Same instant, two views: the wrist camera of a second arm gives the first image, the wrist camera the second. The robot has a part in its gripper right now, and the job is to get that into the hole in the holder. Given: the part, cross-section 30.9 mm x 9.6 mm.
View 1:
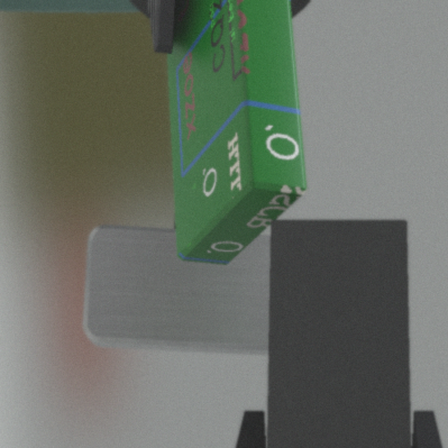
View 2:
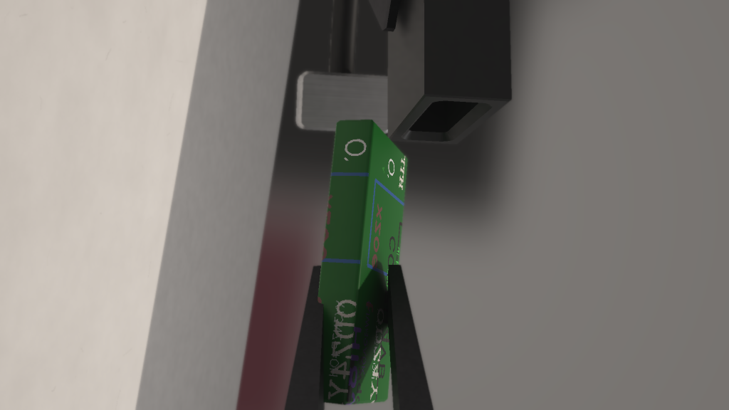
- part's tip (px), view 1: (238, 229)
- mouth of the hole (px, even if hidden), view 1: (339, 263)
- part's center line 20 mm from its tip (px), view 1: (230, 116)
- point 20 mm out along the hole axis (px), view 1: (339, 150)
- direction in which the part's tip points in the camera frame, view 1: [0.09, 0.95, -0.31]
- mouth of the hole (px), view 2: (443, 123)
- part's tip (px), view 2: (374, 139)
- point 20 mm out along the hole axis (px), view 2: (443, 203)
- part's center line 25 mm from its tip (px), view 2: (365, 236)
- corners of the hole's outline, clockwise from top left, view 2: (439, 103), (485, 105), (446, 139), (407, 137)
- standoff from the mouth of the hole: 3.0 mm
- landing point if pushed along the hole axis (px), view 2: (374, 128)
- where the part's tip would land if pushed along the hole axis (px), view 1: (238, 247)

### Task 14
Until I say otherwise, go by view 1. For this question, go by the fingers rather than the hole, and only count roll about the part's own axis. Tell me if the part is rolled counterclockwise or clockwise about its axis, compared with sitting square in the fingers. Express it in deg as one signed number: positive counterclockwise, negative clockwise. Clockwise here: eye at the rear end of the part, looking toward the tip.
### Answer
19

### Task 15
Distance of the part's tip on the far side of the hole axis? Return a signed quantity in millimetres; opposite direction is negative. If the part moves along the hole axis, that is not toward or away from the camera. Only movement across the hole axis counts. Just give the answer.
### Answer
-7.2

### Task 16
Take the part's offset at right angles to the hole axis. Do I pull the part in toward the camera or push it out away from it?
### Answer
Push it out away from the camera, 7.2 mm.

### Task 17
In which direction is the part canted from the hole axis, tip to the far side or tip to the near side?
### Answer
near side

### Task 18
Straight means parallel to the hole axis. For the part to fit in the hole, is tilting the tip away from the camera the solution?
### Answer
Yes

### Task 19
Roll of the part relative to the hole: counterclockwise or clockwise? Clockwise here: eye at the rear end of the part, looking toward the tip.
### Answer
counterclockwise

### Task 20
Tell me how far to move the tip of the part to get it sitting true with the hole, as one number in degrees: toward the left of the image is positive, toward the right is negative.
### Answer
5°

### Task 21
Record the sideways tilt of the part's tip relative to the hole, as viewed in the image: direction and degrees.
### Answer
Right, 5°

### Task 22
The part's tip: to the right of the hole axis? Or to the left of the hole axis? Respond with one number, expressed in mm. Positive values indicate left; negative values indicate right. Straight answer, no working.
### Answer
16.1

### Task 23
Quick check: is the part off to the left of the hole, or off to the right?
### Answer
It's off to the left.
